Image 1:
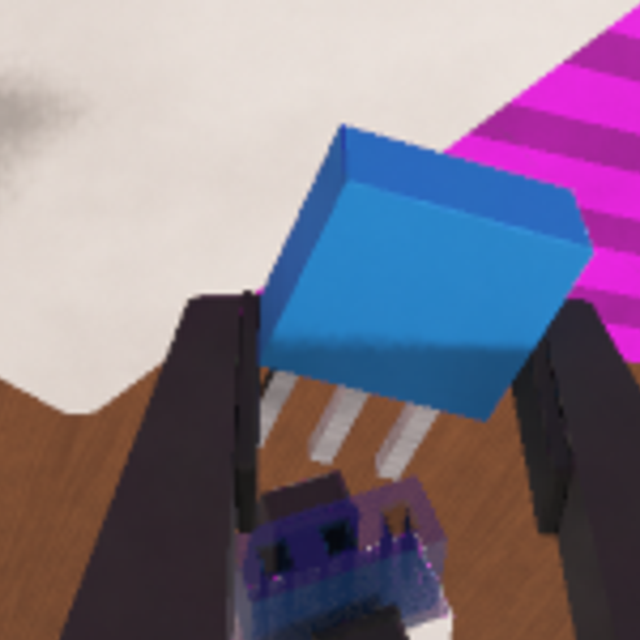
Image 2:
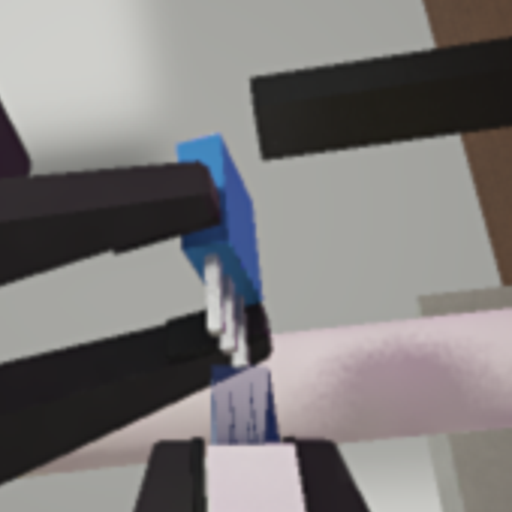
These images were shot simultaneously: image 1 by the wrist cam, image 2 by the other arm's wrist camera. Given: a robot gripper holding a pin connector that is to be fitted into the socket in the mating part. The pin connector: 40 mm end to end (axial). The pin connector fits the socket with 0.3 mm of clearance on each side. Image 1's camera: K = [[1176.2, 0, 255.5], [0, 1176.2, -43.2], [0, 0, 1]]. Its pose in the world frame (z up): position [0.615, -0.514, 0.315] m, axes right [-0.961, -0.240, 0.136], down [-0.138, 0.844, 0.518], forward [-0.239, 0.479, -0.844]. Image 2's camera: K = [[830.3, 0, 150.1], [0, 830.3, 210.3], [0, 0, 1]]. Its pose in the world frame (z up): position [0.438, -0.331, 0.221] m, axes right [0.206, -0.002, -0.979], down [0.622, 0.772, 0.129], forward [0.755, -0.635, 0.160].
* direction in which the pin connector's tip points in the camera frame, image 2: [0.02, 0.82, -0.57]
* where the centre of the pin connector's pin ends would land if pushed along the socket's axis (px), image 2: (237, 431)
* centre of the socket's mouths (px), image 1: (338, 536)

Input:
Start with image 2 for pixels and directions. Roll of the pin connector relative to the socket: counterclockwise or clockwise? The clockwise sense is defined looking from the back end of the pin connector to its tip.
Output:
clockwise

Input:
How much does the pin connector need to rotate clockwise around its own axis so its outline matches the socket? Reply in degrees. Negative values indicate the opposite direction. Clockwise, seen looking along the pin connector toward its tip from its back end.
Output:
-19
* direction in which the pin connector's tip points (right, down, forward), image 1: [-0.32, 0.83, 0.46]
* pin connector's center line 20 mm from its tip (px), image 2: (222, 255)

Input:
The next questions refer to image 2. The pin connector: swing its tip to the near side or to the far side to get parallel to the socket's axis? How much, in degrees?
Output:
21° to the near side

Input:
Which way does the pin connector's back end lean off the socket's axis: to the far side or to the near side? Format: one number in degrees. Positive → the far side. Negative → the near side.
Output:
-21
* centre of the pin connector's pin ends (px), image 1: (319, 452)
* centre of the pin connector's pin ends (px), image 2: (230, 350)
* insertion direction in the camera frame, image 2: [-0.01, 0.57, -0.82]

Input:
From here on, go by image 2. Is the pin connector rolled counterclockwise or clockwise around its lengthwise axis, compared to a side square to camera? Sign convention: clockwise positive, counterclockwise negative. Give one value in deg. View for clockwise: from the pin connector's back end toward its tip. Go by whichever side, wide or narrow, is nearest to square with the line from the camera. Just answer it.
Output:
14
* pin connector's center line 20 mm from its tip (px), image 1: (386, 329)
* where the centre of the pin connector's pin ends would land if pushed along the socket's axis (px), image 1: (317, 543)
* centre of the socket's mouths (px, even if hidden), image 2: (237, 420)

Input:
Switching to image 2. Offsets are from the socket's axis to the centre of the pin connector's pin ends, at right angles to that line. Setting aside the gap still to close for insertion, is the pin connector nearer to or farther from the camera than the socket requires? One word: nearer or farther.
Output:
farther
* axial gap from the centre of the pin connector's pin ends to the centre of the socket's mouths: 1.85 cm
